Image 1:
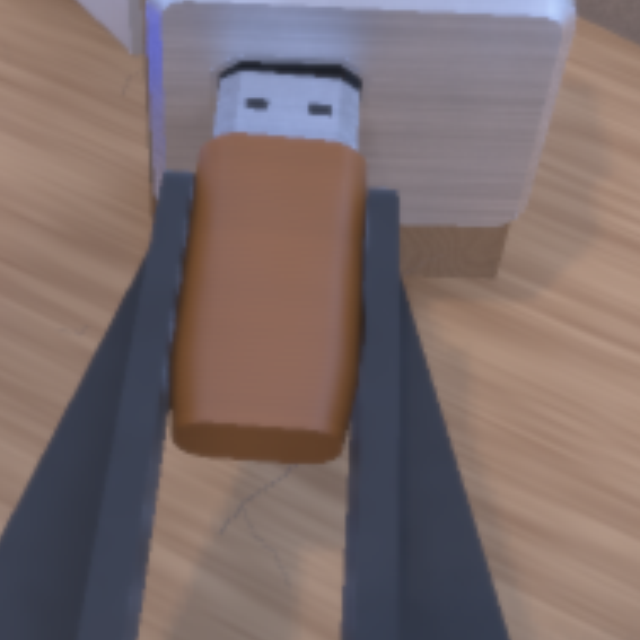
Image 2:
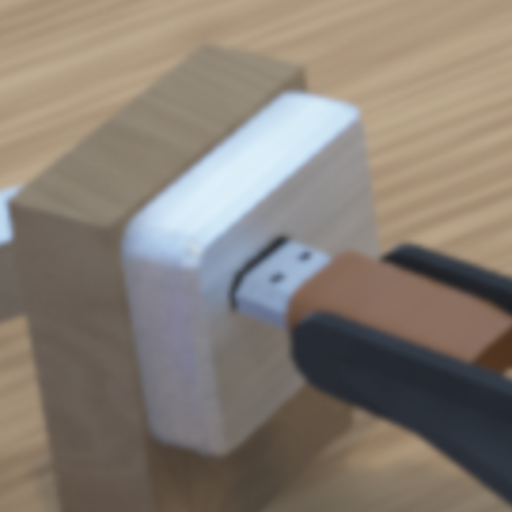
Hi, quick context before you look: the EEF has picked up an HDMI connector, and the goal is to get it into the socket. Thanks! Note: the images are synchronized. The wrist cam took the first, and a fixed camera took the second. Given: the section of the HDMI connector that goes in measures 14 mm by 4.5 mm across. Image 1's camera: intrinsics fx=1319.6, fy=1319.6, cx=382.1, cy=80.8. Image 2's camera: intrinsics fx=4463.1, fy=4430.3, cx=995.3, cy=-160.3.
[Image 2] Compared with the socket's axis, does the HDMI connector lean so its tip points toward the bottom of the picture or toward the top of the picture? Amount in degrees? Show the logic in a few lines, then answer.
Tip at (266, 271)
30 mm back along its center line: (446, 341)
If it were straight, that would be at (451, 319)
The difference has a component of 22.9 px toward the bottom of the picture
At about 7.51 px/mm, that's 22.9 / 7.51 = 3.0 mm
Its tail end leans asin(3.0 / 30) = 6° that way, so its tip points toward the top of the picture
So: Up, 6°
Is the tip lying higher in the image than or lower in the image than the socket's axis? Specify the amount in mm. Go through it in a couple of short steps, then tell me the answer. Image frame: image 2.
Tip at (266, 271), socket at (261, 269)
Gap along the axis ≈ 0.9 mm
Pushed straight in, it lands at (261, 269)
Its miss has a component of 0.2 px toward the bottom of the picture
Scale that way ≈ 7.34 px/mm
Offset = 0.2 / 7.34 = 0.0 mm
So: 0.0 mm
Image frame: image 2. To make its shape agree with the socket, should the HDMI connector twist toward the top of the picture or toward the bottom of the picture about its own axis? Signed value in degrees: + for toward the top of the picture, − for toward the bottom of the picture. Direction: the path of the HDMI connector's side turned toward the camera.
-1
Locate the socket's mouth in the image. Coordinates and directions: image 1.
(290, 80)
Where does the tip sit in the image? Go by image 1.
(290, 87)
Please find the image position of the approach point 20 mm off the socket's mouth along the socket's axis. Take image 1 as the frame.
(287, 238)
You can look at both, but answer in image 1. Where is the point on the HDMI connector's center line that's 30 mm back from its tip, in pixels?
(265, 356)
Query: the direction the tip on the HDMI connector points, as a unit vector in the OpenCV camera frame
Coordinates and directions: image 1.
[0.03, -0.77, 0.64]
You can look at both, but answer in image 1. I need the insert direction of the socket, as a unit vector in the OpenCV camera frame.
[-0.04, -0.71, 0.70]
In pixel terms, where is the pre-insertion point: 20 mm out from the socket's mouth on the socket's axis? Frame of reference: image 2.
(383, 301)
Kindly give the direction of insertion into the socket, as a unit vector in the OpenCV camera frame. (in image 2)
[-0.89, -0.18, 0.42]
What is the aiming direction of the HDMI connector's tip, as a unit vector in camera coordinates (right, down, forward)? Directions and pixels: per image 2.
[-0.87, -0.28, 0.42]
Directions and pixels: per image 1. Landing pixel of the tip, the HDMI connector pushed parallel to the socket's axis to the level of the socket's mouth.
(290, 80)
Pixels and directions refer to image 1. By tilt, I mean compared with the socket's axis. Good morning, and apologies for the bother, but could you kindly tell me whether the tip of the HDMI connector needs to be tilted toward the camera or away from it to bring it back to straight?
Away
